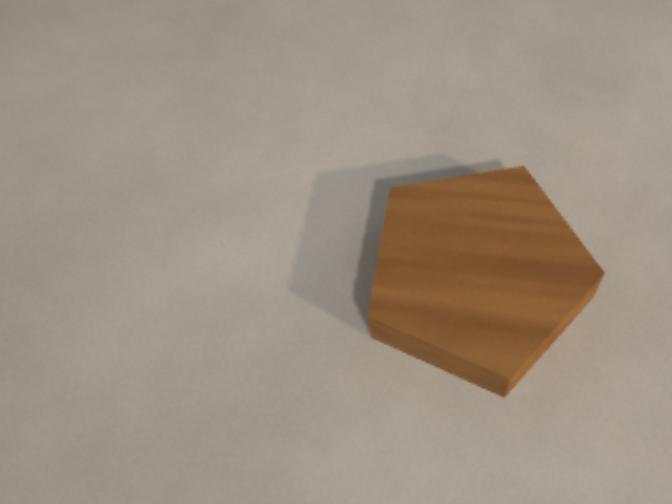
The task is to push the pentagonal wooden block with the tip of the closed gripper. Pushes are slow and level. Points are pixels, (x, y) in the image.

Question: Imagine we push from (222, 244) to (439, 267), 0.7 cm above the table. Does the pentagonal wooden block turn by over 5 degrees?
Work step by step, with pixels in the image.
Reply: In the image, it goes mostly right.
The center of mass is at (477, 271).
The push's line passes through the center of mass.
Pushing right, through the center of mass, slides it with almost no turn.
Answer: No.
